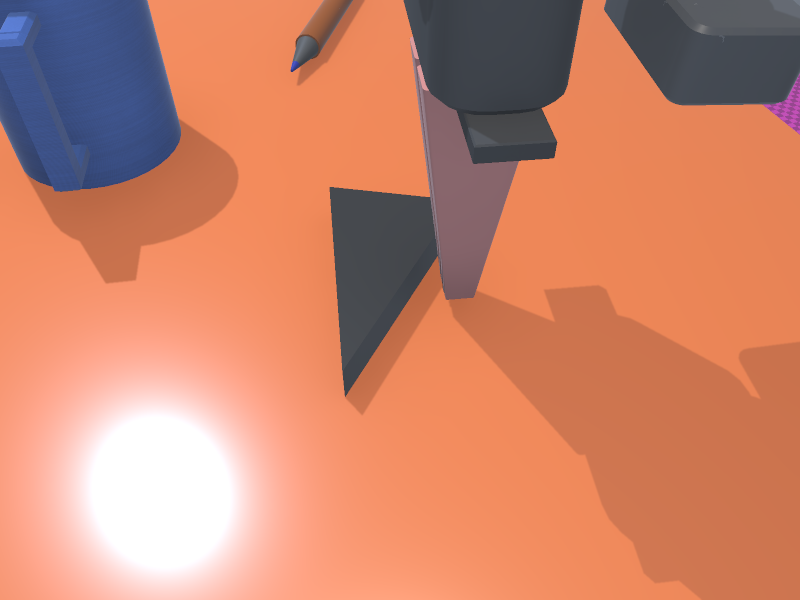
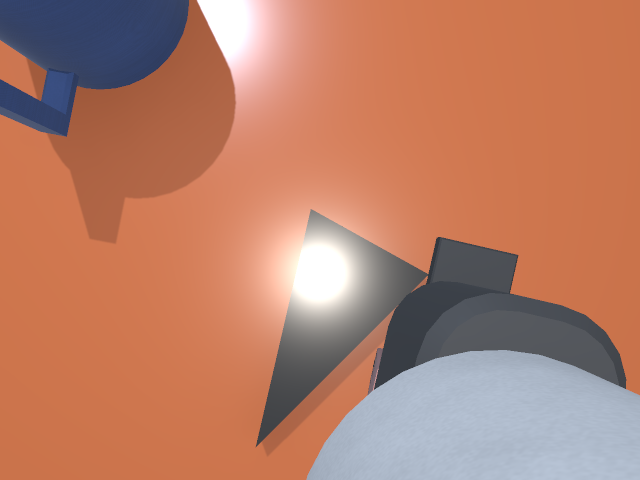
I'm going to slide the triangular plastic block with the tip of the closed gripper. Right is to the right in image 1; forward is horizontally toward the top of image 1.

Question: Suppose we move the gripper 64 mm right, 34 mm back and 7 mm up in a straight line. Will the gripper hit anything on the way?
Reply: No.
